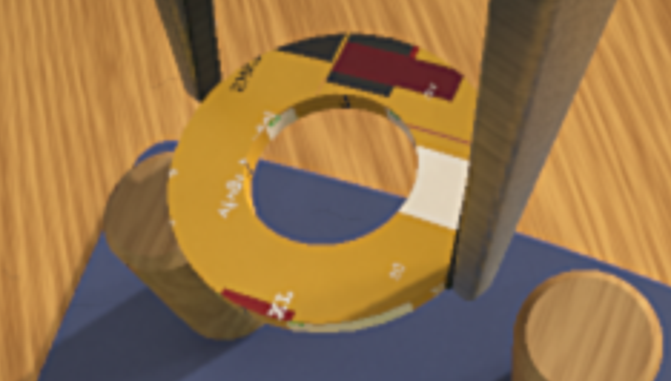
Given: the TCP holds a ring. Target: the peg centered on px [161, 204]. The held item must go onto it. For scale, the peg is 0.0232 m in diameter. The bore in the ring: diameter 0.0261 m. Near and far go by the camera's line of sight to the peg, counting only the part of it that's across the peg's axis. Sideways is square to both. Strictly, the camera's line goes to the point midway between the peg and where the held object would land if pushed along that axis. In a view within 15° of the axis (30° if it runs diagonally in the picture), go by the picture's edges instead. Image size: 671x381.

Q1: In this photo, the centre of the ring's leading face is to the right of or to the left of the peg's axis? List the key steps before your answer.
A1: Lower end at (334, 179), peg at (161, 204)
Gap along the axis ≈ 9.7 mm
Pushed straight on, it lands at (345, 206)
Its miss has a component of 156.5 px to the right
Scale that way ≈ 6.11 px/mm
Offset = 156.5 / 6.11 = 25.6 mm
So: right
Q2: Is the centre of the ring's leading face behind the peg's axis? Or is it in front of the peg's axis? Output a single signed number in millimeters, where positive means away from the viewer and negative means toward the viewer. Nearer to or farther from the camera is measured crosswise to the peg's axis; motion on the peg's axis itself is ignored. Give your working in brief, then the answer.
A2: Lower end at (334, 179), peg at (161, 204)
Gap along the axis ≈ 9.7 mm
Pushed straight on, it lands at (345, 206)
Its miss has a component of 95.1 px toward the viewer
Scale that way ≈ 5.16 px/mm
Offset = 95.1 / 5.16 = 18.4 mm
So: -18.4
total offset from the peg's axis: 31.5 mm
